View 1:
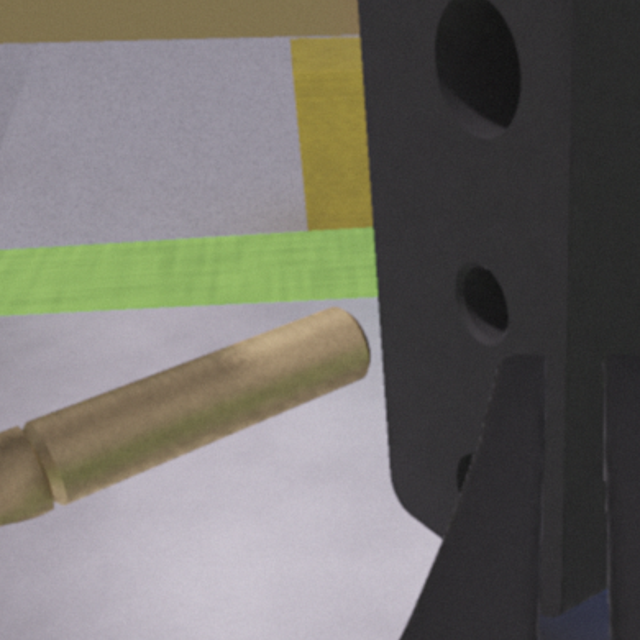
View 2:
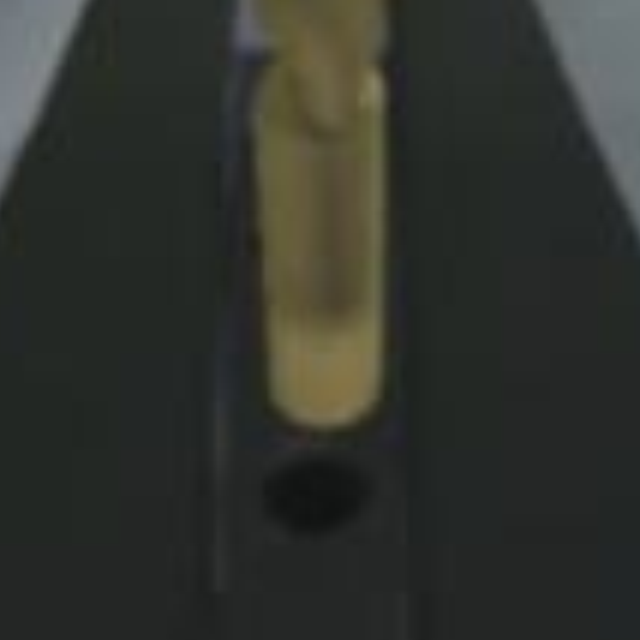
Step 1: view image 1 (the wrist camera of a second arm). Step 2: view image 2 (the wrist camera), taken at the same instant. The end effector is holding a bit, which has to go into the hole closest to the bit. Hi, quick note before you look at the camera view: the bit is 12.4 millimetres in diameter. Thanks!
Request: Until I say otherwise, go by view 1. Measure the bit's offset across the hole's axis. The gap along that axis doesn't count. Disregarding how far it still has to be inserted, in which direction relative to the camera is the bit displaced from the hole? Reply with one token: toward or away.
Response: away
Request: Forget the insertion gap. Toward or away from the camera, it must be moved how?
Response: Toward the camera
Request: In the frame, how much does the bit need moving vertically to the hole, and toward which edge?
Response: 1 mm, toward the bottom edge
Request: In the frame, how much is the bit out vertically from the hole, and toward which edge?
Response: 1 mm, toward the top edge
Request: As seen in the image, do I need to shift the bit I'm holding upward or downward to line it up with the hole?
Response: downward
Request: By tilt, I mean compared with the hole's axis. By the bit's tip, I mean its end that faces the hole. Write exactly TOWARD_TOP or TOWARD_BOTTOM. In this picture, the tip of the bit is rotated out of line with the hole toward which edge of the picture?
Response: TOWARD_TOP
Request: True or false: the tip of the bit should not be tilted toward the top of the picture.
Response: True
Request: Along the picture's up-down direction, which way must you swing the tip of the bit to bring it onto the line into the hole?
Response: Downward
